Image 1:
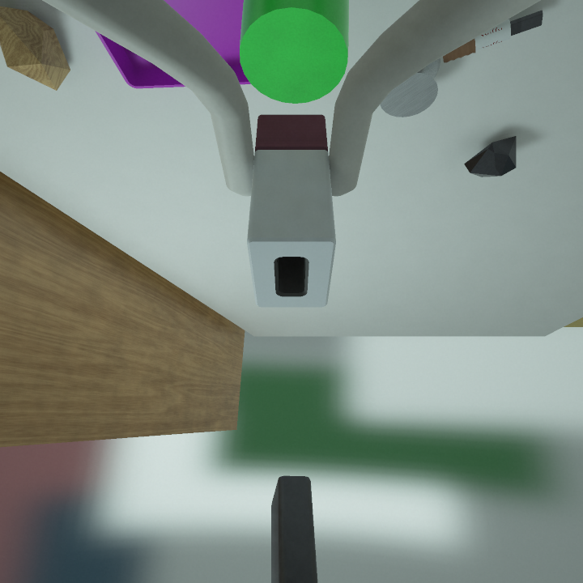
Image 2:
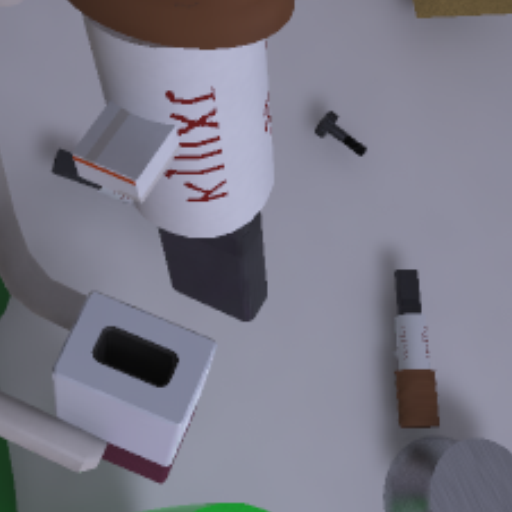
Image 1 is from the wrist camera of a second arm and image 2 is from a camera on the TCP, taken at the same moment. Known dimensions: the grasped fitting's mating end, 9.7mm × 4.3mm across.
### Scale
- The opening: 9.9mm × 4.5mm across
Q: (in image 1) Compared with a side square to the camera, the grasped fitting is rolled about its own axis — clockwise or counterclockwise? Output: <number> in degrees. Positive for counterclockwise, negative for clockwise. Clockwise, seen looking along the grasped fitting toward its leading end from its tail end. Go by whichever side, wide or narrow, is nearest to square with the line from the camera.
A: -8

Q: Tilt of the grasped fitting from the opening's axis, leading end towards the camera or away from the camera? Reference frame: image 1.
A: Away

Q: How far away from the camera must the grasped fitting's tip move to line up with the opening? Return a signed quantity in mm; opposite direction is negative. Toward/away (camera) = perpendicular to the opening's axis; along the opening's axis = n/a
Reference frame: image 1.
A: -8.0

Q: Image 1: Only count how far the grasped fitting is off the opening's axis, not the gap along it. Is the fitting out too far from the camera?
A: Yes

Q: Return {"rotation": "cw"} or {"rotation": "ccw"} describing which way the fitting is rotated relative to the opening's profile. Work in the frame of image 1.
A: {"rotation": "cw"}

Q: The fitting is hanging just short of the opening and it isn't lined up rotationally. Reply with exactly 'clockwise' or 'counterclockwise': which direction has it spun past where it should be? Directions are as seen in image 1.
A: clockwise
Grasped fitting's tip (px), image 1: (290, 490)
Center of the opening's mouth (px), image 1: (291, 278)
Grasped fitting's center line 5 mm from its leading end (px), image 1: (291, 532)
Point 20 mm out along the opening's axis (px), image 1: (291, 398)
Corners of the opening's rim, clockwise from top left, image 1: (276, 258), (306, 258), (304, 295), (278, 295)
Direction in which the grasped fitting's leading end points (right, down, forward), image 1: [-0.03, -0.67, 0.74]
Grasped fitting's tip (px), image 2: (219, 291)
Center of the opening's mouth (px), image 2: (135, 356)
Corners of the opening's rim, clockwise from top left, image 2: (107, 326), (177, 356), (164, 386), (93, 356)
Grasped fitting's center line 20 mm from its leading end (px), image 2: (200, 177)
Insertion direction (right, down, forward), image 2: [-0.07, 0.40, 0.92]
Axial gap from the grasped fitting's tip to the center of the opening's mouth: 29.9 mm
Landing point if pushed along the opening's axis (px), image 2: (191, 381)
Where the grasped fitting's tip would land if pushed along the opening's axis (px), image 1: (290, 304)
